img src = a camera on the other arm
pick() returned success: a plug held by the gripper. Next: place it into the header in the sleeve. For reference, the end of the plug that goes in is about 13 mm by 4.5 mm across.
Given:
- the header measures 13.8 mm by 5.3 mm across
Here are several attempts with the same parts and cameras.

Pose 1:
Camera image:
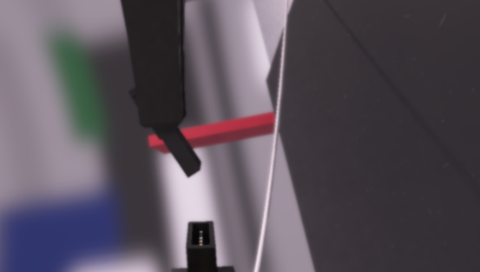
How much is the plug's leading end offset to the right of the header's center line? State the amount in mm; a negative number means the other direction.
-0.3
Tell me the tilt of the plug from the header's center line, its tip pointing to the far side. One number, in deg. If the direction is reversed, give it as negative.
-6
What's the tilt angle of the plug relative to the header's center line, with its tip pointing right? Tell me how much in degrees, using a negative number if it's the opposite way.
30
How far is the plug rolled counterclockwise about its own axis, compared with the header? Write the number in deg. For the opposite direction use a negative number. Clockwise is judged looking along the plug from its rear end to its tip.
0
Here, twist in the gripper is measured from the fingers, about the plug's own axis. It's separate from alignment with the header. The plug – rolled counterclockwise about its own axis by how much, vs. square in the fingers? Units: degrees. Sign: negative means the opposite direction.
1

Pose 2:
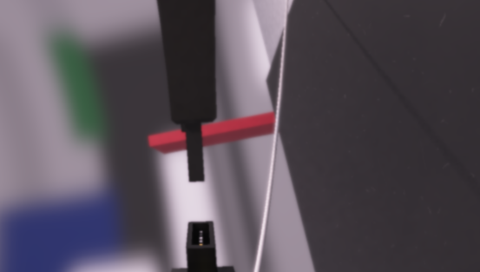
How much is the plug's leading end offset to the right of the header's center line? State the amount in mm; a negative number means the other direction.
0.0
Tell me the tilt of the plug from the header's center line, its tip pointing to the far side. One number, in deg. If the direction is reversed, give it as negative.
0
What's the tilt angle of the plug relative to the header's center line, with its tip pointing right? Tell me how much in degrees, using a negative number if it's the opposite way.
0
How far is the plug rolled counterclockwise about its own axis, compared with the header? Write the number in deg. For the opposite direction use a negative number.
0
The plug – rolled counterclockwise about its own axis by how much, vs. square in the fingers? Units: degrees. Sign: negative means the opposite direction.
0

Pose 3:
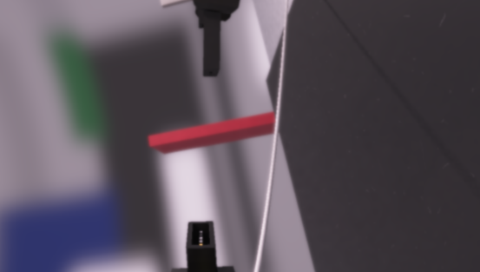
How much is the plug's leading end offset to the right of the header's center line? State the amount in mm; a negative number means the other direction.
5.7
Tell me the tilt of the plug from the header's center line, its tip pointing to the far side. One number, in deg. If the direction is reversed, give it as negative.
-5
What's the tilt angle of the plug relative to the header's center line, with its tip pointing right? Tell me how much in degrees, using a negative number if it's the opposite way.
-4
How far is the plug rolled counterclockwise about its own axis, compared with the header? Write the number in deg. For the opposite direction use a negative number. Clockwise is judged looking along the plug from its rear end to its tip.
0

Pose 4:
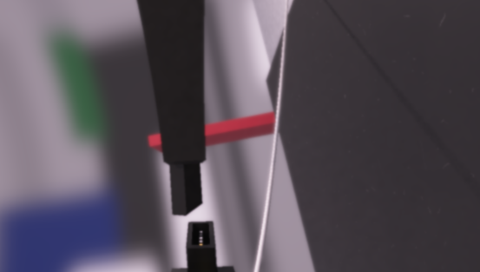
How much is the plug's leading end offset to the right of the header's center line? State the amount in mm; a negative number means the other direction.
-3.2
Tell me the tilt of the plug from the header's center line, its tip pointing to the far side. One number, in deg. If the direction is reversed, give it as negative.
-6
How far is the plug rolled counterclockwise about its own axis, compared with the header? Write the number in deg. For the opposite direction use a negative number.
-21
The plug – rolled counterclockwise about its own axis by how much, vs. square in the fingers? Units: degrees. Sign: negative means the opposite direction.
-21

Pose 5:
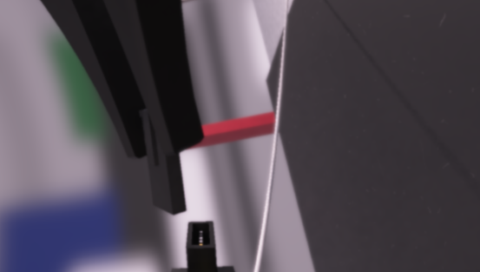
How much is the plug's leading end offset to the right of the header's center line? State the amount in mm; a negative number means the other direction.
-8.8
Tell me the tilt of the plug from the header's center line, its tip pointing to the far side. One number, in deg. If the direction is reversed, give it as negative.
-4
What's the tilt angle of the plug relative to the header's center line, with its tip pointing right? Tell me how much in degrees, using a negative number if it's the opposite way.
3
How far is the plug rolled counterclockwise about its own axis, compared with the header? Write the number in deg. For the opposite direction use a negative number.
34
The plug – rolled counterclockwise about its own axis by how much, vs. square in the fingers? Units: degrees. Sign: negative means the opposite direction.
-10

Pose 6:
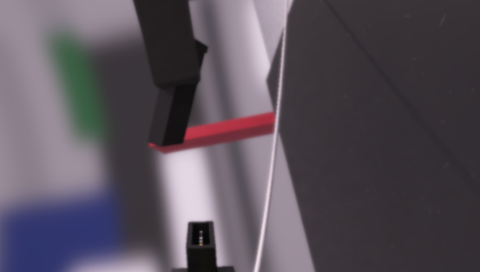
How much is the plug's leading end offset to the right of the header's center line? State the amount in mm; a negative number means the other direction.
-8.3
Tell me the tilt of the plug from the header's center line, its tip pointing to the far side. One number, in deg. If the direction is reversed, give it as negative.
2
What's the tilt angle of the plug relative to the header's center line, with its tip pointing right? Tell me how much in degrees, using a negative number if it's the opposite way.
-17
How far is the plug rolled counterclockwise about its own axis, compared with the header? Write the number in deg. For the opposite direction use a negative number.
-23
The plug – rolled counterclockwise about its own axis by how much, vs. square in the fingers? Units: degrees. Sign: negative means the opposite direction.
-23

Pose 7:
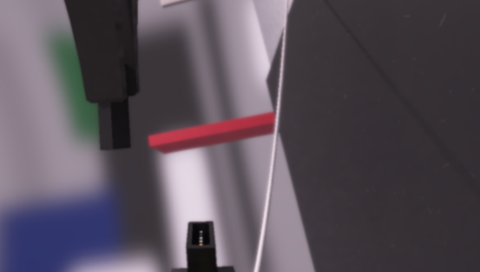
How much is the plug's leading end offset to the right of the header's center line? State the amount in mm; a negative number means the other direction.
-24.4
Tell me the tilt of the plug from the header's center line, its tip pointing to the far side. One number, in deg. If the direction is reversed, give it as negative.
-9
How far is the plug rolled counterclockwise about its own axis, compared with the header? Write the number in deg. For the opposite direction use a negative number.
-11
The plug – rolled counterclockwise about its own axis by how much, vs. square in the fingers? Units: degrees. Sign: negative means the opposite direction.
-11

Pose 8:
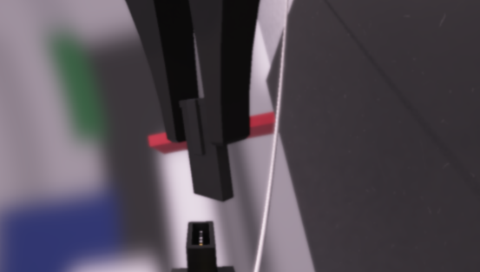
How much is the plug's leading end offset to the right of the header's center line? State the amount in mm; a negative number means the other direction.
4.3
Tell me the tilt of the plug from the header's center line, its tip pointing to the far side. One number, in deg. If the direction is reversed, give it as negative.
-1
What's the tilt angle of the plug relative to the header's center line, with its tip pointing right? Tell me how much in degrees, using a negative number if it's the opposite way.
4
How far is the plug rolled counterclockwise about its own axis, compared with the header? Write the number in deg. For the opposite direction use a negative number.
41
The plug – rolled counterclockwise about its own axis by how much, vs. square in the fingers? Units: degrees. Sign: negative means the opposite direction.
-3
